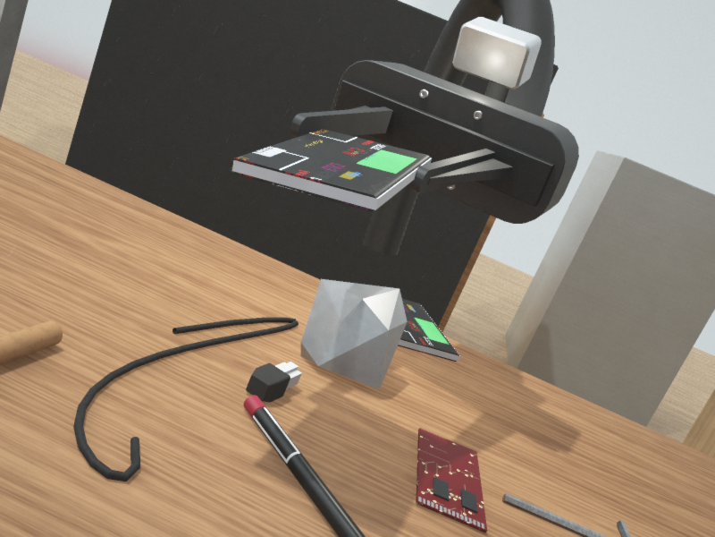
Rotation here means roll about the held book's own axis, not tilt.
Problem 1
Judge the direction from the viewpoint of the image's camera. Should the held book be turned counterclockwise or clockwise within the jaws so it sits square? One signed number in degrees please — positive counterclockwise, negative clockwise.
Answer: -7
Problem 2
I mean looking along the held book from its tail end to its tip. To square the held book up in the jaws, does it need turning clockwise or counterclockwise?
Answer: counterclockwise
